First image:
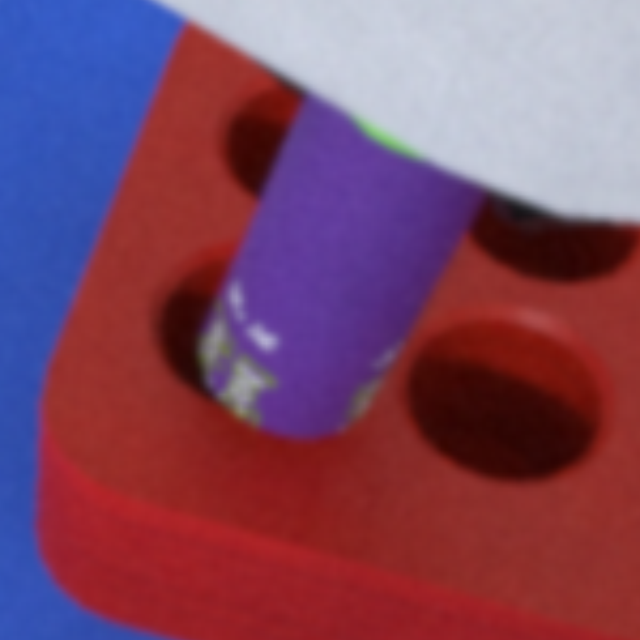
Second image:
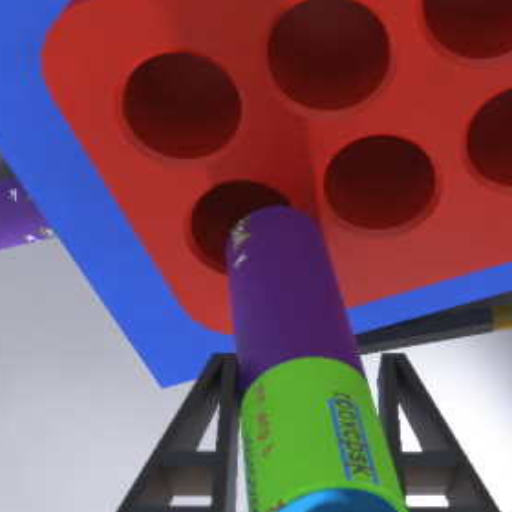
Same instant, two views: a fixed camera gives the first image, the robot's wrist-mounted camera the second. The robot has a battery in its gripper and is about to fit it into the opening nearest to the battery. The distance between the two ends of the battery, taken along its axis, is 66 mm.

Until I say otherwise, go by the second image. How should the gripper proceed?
Swing the battery's back end 7.1° left and 6.6° to the far side, pivoting on its leading end. Shift the battery 6 mm left and 2 mm to the near side. Then push it straight in.

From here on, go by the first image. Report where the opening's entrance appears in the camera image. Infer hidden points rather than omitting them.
[257, 324]

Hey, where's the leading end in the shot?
[287, 363]

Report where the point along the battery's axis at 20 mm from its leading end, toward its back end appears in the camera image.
[346, 244]

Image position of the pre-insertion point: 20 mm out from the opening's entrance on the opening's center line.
[278, 201]

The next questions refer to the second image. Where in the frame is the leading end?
[275, 248]

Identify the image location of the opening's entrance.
[244, 230]

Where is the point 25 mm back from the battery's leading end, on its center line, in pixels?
[291, 330]

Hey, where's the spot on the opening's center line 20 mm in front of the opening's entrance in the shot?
[235, 301]

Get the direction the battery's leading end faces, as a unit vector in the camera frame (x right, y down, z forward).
[-0.13, -0.46, 0.88]

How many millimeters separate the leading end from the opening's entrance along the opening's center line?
2 mm

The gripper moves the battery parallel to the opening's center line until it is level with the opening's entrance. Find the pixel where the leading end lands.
[276, 243]

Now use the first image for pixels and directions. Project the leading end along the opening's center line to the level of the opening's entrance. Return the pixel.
[286, 372]
